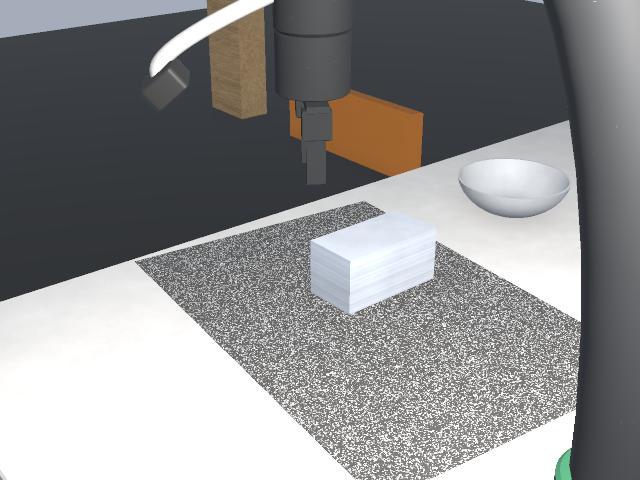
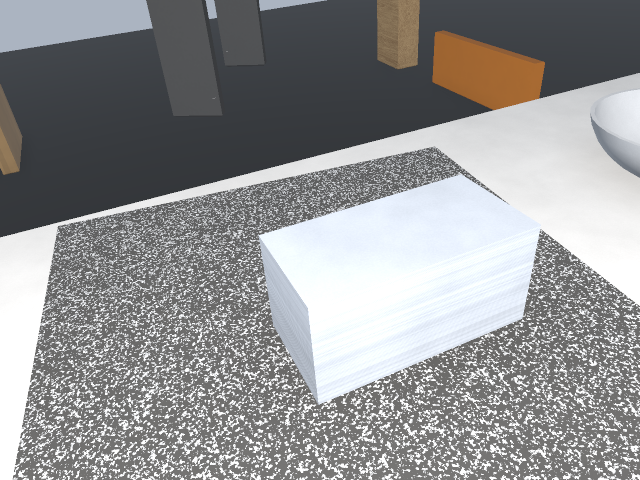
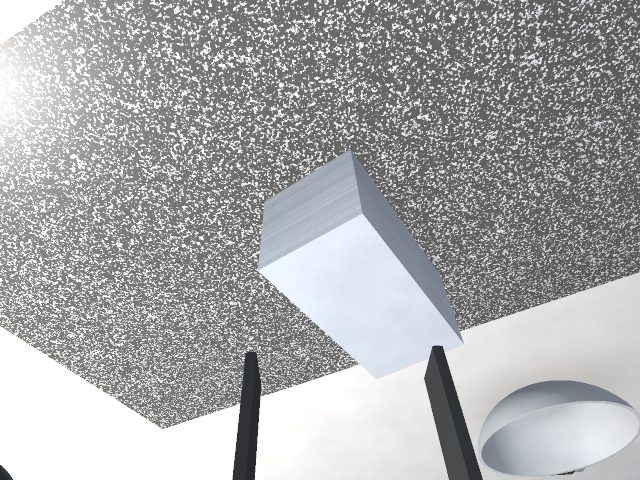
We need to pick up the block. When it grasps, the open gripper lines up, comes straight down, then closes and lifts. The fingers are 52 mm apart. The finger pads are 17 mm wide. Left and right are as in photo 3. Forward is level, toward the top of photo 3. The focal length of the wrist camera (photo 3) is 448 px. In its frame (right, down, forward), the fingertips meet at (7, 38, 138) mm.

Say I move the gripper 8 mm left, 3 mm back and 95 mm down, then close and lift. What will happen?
A finger hits the block on the way in.

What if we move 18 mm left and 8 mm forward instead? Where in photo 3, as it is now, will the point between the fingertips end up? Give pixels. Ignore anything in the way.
(282, 350)

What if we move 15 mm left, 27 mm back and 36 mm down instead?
(297, 328)

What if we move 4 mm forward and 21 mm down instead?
(339, 304)

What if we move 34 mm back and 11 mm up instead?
(342, 449)

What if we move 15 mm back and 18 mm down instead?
(338, 345)

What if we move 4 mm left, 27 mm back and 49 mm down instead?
(323, 303)

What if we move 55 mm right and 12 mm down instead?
(503, 327)

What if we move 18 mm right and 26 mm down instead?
(389, 299)
